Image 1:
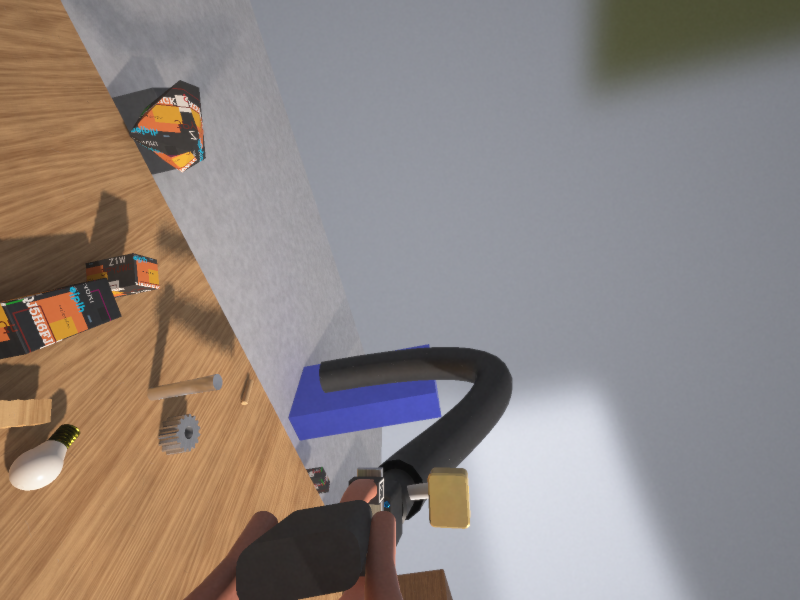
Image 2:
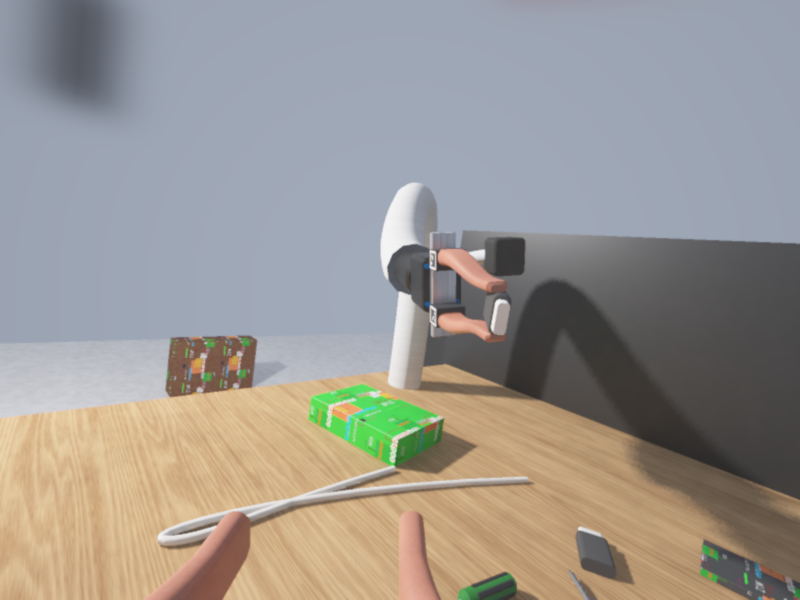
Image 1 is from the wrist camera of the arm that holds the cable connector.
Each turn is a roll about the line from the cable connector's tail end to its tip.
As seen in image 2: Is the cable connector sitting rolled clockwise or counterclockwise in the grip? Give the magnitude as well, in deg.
8.6 deg clockwise
